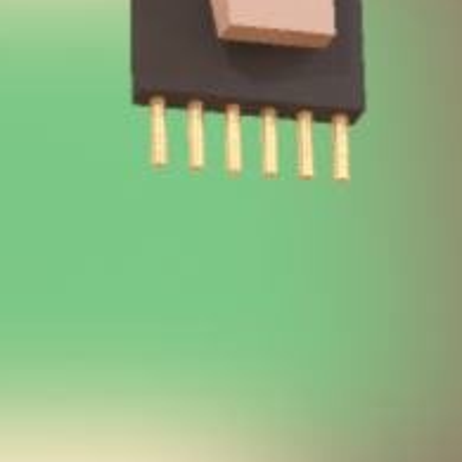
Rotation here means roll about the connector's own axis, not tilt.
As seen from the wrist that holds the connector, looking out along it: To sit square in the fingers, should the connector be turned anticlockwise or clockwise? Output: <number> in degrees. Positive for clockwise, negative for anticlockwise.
-9
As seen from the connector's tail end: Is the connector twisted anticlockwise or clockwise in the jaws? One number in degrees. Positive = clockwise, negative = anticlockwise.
9
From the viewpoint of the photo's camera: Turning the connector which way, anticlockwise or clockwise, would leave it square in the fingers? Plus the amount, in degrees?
clockwise, 9°
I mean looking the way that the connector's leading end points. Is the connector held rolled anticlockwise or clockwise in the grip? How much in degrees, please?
clockwise, 9°
